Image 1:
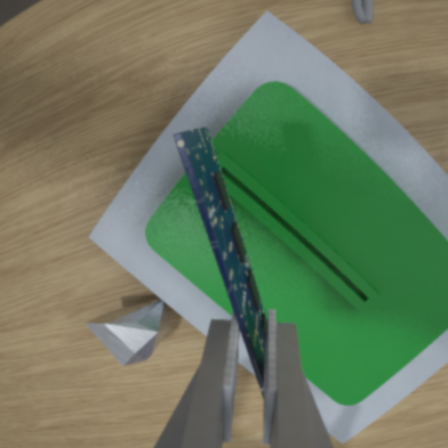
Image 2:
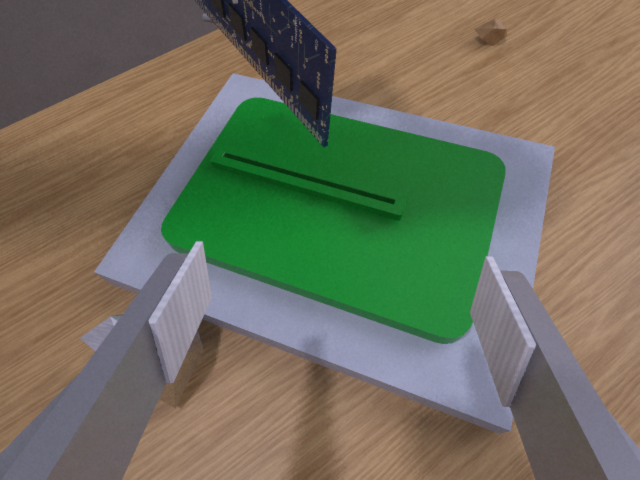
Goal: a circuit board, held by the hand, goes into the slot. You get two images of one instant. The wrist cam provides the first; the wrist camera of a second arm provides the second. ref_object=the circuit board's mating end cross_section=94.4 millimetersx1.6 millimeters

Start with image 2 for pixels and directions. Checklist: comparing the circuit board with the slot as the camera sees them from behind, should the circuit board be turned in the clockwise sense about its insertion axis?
No
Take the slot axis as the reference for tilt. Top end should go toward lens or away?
away
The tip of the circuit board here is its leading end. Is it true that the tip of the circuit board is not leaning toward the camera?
Yes
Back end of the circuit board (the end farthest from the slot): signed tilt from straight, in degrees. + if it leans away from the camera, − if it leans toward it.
-3°
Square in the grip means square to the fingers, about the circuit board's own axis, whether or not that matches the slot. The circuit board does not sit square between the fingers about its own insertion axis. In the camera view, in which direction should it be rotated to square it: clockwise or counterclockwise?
Clockwise
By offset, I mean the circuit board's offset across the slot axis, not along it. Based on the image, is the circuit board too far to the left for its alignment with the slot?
Yes
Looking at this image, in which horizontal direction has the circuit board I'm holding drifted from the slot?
To the left.
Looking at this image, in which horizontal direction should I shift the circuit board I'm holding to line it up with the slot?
To the right.
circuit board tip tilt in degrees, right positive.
-5
